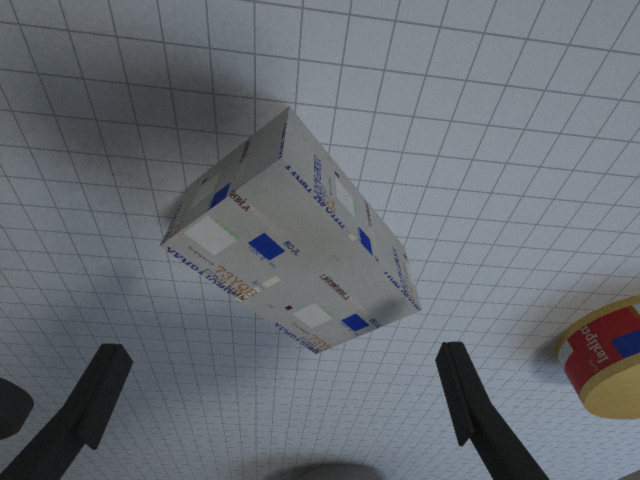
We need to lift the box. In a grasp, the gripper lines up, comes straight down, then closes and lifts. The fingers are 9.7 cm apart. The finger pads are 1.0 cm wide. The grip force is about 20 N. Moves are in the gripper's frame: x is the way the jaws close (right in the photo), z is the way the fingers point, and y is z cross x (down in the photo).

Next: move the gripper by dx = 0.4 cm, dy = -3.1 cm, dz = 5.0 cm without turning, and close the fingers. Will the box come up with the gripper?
No

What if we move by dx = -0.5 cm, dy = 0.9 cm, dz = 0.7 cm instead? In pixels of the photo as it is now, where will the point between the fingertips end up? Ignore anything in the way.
(271, 348)

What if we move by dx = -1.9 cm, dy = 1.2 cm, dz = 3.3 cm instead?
(243, 294)
